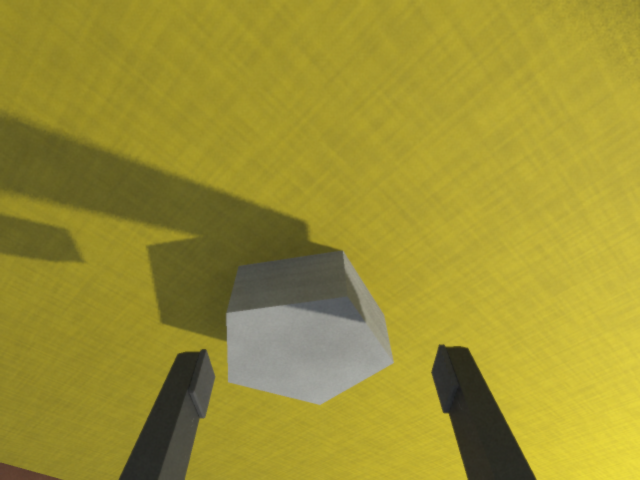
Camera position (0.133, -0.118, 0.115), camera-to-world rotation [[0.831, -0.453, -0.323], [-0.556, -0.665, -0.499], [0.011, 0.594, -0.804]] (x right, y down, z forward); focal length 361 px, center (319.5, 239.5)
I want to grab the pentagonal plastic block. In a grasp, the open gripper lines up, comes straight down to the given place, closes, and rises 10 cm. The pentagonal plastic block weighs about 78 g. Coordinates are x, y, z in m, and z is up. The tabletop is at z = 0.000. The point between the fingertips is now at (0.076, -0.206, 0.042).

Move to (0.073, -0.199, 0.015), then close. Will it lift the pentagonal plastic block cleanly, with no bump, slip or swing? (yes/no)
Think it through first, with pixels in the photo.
Open fingertips: (208, 296) and (401, 292)
Their height above the table: 0.015 m
Way in: clear.
The fingers overlap it by 0.011 m from their tips.
Width at the pads: 0.052 m
Once gripped, the pads press on it about 20° from head-on.
Weight: about 78 g
Center of mass: (304, 330), 0.025 m horizontally from the middle of where it's gripped
The pads can hold that.
Answer: yes
